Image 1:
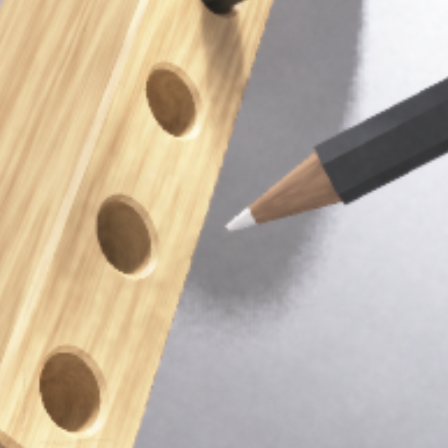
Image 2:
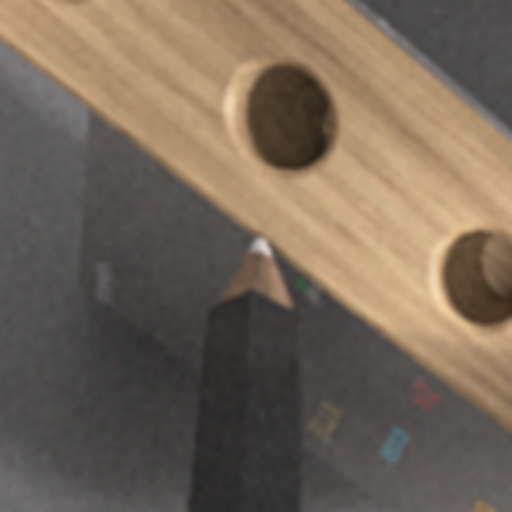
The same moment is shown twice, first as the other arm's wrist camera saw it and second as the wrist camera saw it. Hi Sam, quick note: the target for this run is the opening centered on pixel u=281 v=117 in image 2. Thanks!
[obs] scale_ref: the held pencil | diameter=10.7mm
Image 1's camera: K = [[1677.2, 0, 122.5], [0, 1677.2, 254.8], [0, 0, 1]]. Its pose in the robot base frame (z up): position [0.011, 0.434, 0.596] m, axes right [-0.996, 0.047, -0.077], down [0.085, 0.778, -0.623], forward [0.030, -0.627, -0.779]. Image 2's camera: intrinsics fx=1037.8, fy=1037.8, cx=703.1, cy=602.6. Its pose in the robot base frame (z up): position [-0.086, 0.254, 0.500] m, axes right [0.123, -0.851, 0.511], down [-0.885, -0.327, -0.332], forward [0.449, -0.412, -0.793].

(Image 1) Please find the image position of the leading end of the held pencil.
(228, 228)

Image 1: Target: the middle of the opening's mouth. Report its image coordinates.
(128, 236)

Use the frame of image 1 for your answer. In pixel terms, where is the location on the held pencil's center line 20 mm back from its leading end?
(339, 171)

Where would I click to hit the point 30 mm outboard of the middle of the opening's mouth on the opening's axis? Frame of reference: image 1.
(271, 179)

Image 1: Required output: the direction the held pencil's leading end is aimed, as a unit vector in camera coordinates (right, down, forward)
[-0.87, 0.45, 0.18]

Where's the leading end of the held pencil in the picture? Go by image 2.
(260, 241)

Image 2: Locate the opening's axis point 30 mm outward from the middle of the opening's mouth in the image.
(173, 95)

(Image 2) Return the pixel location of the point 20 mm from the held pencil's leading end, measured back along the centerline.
(256, 340)

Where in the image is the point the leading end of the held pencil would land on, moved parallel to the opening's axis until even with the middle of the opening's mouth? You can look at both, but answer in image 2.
(285, 239)

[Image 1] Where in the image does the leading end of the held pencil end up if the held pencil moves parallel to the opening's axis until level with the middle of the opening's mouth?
(189, 243)

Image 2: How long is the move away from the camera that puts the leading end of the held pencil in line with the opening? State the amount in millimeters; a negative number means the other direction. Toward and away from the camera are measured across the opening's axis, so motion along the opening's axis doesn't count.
-1

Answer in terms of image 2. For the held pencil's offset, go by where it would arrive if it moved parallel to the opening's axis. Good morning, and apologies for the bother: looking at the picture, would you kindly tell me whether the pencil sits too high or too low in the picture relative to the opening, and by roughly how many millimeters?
Too low, by 14 mm

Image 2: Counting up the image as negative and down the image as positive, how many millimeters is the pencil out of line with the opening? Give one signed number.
+14 mm

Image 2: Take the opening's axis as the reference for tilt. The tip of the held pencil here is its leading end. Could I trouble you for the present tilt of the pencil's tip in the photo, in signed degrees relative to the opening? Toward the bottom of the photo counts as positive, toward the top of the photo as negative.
-28°

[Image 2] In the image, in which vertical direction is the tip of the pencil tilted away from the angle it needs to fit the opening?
Up

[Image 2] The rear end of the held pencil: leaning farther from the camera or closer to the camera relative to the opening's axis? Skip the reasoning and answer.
closer

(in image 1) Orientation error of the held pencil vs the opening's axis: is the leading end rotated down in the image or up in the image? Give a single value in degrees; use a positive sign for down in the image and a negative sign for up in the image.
+6

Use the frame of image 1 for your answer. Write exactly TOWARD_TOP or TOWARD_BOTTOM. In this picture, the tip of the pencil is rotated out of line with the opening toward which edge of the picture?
TOWARD_BOTTOM
